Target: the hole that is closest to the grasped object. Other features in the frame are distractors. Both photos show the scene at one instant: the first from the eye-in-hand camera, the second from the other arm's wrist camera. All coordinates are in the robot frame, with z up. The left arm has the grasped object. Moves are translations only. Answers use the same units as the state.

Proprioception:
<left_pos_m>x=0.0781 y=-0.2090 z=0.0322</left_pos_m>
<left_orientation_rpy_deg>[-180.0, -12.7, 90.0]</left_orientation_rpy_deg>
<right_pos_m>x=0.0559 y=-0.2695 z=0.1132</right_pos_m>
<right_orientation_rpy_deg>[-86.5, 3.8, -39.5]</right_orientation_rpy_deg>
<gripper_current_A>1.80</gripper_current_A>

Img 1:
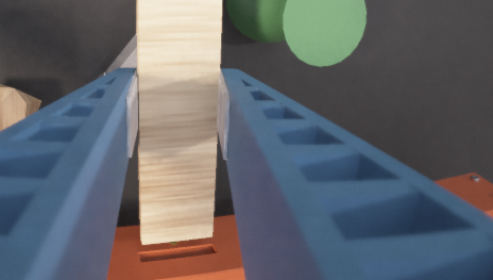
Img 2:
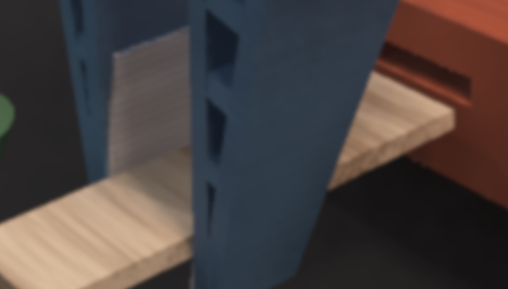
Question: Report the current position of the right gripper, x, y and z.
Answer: x=0.0559 y=-0.2695 z=0.1132
